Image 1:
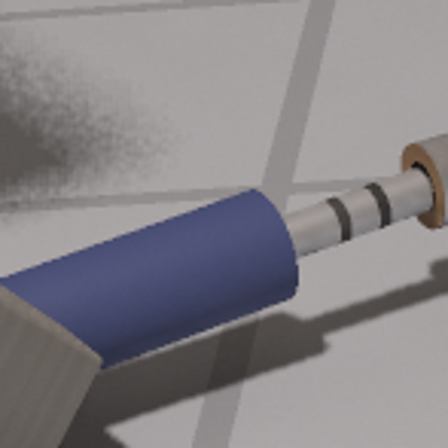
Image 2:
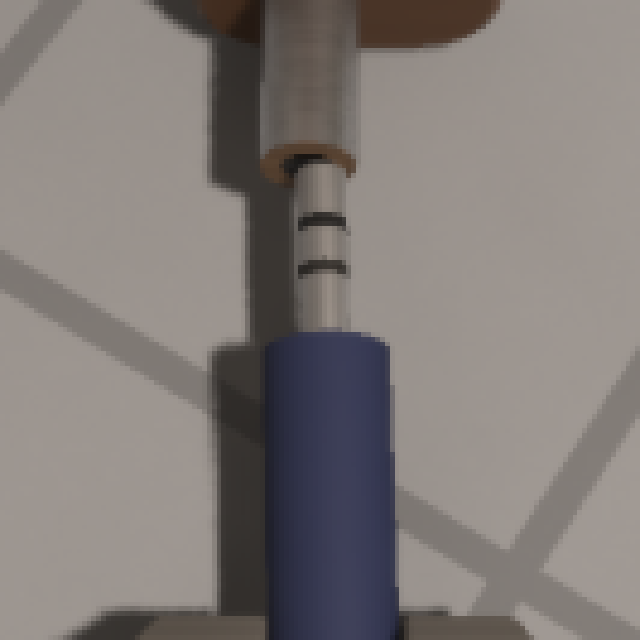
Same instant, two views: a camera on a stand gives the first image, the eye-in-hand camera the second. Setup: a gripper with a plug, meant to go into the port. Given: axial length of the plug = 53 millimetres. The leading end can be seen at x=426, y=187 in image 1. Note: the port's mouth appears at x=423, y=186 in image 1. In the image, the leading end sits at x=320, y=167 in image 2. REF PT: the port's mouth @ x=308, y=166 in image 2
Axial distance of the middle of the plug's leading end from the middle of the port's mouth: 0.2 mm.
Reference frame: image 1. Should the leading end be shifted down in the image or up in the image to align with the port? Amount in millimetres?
Up, 0.2 mm
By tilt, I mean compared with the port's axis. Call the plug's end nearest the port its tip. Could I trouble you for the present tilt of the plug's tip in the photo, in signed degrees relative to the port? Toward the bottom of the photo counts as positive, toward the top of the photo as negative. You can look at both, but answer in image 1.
-3°
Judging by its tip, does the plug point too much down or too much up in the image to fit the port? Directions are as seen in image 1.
up
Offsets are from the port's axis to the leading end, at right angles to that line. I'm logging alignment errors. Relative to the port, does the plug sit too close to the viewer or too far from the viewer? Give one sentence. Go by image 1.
It sits too close to the viewer.
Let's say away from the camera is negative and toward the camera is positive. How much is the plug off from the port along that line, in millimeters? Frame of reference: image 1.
+0.9 mm
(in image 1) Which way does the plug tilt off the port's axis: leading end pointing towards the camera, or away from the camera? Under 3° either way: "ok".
ok
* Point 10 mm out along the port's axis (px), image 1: x=309, y=219
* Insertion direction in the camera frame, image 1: [0.86, -0.26, 0.44]
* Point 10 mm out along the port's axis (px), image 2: x=306, y=294
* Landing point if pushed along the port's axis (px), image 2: x=320, y=164
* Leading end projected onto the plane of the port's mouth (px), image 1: x=428, y=187
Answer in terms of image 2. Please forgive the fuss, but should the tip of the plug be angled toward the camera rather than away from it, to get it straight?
No
